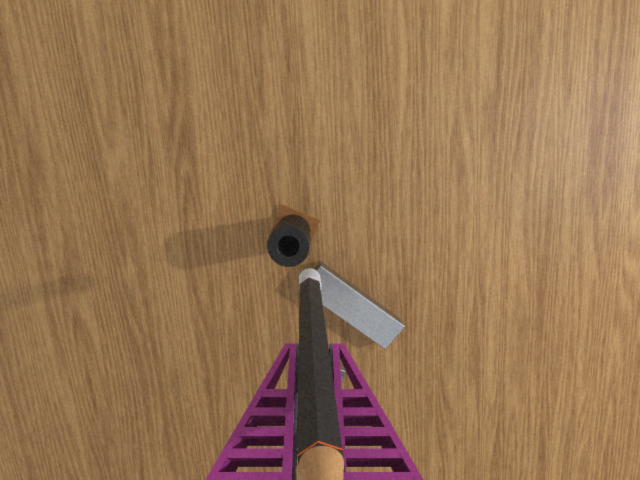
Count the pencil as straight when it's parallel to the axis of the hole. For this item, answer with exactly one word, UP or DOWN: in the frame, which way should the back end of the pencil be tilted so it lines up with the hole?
UP
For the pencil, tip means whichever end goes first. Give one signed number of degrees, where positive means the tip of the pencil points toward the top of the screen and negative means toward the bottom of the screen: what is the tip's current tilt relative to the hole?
3
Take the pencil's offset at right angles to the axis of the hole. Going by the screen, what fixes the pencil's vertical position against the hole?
Bring it higher
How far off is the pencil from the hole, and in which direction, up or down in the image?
4 mm down
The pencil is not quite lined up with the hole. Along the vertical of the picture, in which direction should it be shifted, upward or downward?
Upward
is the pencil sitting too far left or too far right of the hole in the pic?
too far right
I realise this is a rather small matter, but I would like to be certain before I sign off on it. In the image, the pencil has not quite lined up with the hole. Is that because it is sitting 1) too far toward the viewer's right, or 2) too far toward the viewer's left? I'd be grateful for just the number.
1
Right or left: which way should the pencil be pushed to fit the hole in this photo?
It should be pushed to the left.
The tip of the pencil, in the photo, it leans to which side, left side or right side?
left
